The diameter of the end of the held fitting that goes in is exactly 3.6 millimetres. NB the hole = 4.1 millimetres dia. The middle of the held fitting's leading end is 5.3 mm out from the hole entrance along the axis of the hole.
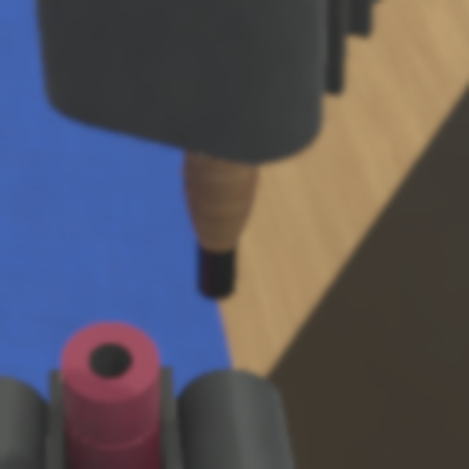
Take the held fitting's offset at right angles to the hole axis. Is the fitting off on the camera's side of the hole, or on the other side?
the other side
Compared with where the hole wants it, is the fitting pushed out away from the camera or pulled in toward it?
Pushed out
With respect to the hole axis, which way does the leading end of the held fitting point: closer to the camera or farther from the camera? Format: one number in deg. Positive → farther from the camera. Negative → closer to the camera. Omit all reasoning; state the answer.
-2
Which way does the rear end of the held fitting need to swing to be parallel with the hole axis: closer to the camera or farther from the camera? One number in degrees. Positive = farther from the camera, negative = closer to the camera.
-2
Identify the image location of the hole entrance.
[110, 360]
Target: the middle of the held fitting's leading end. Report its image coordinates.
[215, 287]
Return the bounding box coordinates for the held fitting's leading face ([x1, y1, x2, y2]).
[195, 272, 236, 302]
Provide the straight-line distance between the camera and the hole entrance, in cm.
12.7 cm
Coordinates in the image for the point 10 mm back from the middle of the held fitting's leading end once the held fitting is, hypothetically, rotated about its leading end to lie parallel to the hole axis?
[217, 202]
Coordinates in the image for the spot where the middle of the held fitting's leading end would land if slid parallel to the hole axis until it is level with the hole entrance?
[215, 329]
